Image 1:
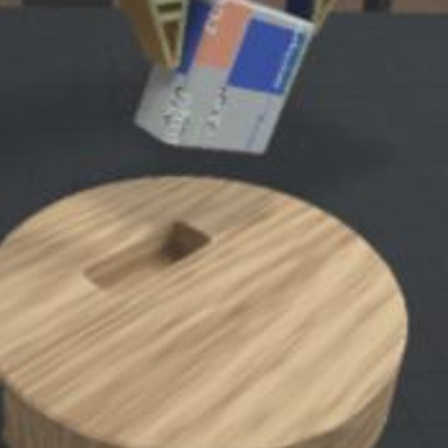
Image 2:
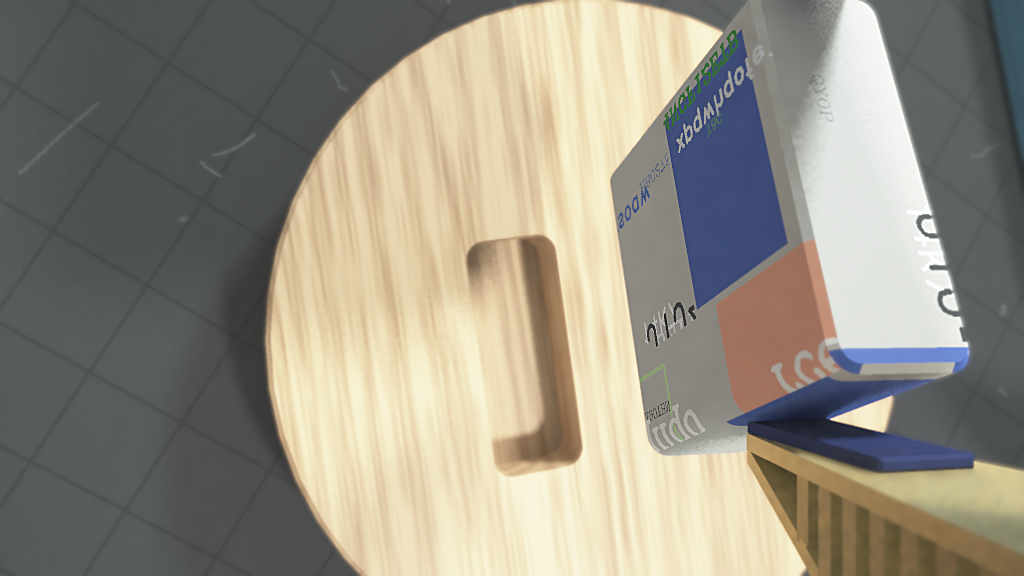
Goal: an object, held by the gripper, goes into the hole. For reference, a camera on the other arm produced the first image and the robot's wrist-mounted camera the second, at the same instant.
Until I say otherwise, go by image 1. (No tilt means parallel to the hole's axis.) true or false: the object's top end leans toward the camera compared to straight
false
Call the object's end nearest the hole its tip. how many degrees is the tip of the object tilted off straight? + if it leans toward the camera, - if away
+11°
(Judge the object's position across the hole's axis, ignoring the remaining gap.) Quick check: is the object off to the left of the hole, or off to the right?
It's off to the right.
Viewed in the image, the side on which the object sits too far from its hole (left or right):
Right
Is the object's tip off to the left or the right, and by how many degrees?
The left, 17°
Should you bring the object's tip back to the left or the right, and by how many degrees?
The right, 17°
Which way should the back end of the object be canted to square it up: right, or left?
It should be canted left.
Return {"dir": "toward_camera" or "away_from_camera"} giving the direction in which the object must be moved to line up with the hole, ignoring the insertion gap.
{"dir": "away_from_camera"}
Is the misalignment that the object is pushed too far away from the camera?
No
